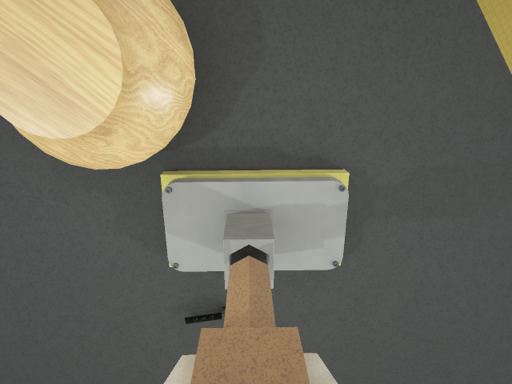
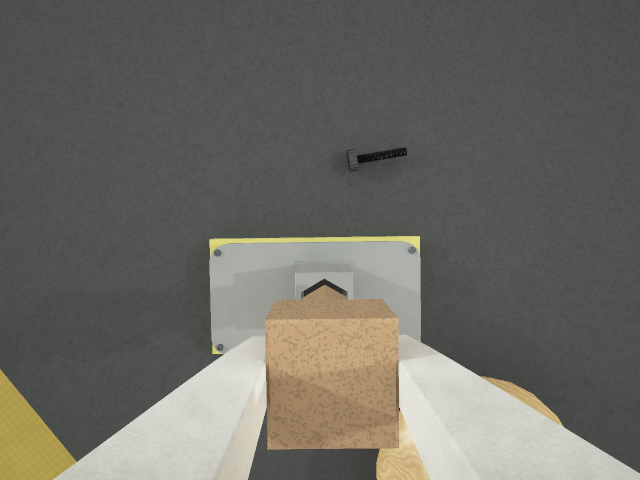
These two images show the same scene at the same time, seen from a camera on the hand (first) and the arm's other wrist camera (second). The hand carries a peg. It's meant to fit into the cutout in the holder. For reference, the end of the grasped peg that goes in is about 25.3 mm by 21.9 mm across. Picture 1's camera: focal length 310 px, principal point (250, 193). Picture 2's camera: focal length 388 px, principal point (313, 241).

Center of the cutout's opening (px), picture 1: (249, 265)
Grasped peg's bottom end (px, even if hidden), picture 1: (249, 274)
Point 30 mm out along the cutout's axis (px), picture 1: (249, 295)
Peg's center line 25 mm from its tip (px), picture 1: (249, 301)
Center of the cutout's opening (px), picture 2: (324, 305)
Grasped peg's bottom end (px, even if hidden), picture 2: (325, 309)
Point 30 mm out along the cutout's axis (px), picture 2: (325, 319)
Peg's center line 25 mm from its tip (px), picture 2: (326, 322)
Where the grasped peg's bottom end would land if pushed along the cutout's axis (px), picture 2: (324, 305)
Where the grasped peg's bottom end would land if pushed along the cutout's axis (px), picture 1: (249, 265)
